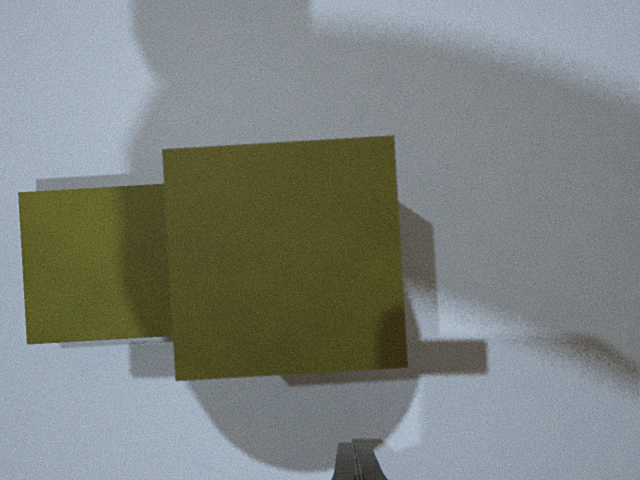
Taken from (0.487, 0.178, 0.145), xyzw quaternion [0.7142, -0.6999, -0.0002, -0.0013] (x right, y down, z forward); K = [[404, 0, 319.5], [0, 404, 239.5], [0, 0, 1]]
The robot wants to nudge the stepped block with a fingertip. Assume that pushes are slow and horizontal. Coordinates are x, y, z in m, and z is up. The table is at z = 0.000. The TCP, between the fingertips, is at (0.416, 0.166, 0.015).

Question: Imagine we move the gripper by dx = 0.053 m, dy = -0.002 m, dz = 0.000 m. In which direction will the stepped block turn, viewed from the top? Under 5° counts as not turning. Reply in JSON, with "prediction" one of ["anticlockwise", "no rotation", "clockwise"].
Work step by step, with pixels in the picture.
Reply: The push goes from (354, 462) to (364, 299).
In the picture, it goes mostly up.
The center of mass is at (251, 255). Projected to the push's height, it's at (256, 254).
The push's line passes right of the center of mass.
Pushing up, right of the center of mass, turns it counterclockwise.
Answer: {"prediction": "anticlockwise"}

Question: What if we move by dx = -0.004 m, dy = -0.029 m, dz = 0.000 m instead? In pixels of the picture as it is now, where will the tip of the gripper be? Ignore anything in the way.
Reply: (442, 478)

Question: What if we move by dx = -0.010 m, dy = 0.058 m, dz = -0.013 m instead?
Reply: (187, 467)

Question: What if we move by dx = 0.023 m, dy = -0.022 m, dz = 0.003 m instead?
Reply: (425, 396)
